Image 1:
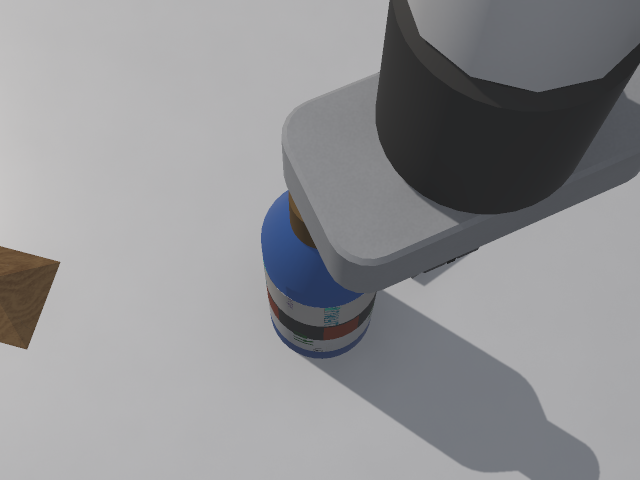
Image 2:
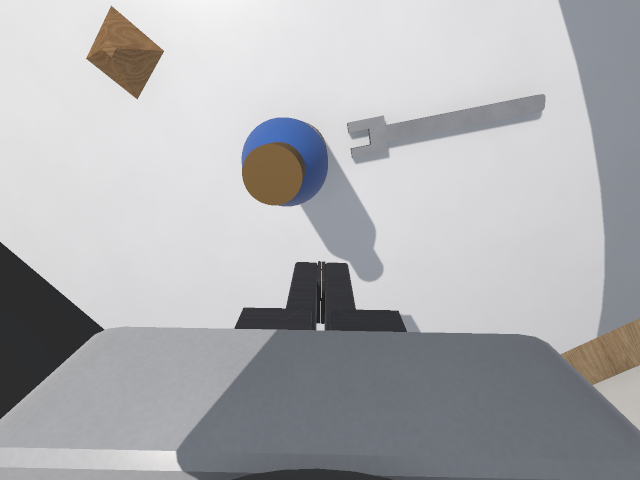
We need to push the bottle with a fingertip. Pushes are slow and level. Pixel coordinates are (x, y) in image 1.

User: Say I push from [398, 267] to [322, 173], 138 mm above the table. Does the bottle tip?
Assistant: Yes.
